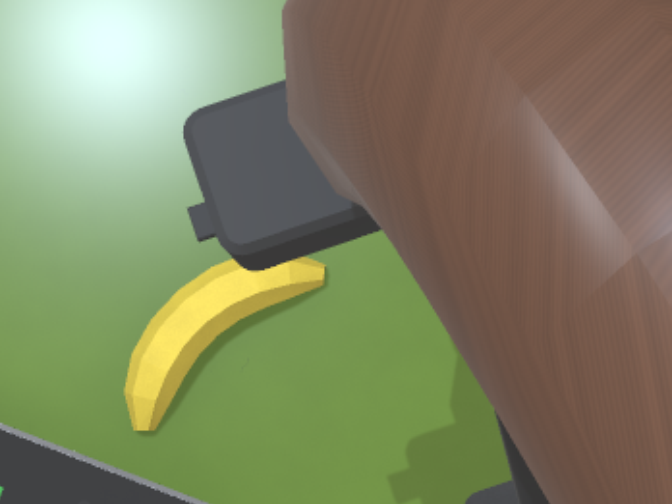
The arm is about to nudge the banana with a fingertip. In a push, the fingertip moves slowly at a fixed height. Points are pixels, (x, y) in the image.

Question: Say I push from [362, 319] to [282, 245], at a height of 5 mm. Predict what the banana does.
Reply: It slides, and turns counterclockwise by about 30° (seen from above).
